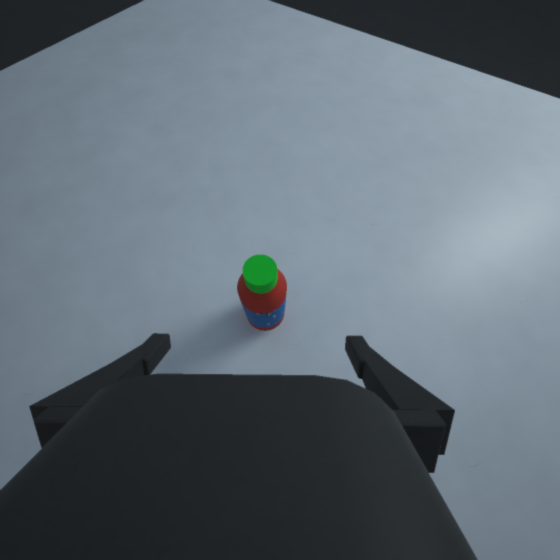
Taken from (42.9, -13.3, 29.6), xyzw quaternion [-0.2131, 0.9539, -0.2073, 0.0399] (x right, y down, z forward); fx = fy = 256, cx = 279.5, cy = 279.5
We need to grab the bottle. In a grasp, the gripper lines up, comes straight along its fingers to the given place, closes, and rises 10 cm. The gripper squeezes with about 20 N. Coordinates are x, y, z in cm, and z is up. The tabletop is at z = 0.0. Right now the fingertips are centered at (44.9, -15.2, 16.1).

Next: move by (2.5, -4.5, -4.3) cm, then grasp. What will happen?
The fingers miss it, and close on air.
